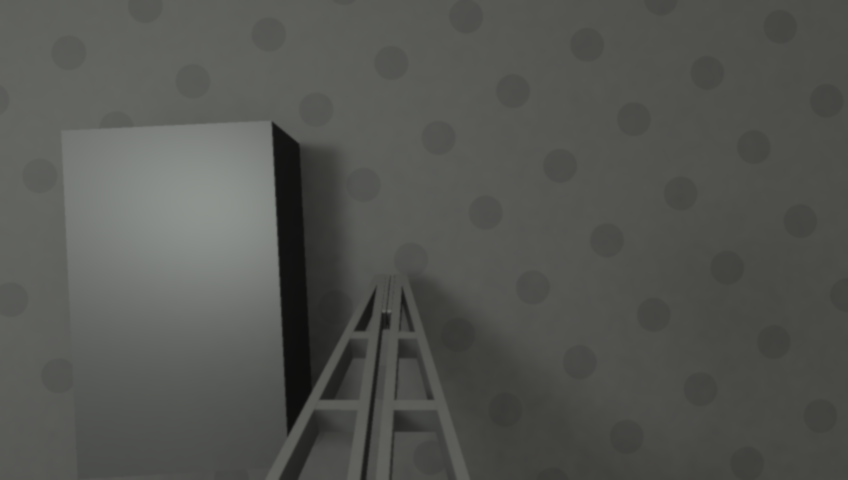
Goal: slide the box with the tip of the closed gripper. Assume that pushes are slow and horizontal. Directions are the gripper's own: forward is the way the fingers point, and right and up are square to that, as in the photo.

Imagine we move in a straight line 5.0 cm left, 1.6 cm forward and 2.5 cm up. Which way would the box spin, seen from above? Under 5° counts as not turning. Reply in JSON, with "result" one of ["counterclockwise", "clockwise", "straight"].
{"result": "counterclockwise"}

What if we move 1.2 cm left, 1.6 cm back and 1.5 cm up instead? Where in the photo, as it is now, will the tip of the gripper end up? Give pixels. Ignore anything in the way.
(345, 276)

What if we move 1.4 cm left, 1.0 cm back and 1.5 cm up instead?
(343, 266)
